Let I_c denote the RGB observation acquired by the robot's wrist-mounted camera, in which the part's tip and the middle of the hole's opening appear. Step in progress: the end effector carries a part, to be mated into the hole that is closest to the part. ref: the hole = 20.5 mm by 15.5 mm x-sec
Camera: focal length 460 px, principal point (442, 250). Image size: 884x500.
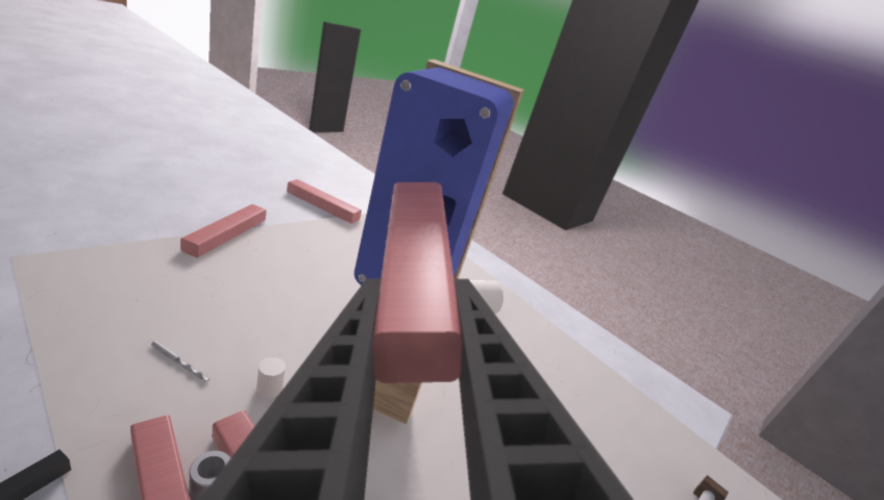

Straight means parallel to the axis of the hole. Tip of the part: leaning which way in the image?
Left
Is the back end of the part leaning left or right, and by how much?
Right, 19.4°
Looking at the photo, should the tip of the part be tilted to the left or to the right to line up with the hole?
To the right.
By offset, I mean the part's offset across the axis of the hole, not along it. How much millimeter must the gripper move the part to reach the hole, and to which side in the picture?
1.9 mm to the right
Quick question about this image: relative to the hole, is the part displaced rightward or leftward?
It's displaced leftward.
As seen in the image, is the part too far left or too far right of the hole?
Too far left
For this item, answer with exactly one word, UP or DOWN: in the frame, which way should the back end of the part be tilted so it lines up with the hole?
UP
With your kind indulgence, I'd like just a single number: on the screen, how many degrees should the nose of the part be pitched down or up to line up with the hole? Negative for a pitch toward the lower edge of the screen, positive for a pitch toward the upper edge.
-3.0°
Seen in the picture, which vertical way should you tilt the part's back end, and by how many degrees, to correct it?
Up, 3.0°
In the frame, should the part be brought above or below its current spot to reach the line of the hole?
Below
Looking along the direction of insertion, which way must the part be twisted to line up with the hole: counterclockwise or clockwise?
clockwise
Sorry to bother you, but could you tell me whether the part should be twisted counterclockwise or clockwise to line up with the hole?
Clockwise
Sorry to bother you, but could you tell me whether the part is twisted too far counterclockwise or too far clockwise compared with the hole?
Counterclockwise
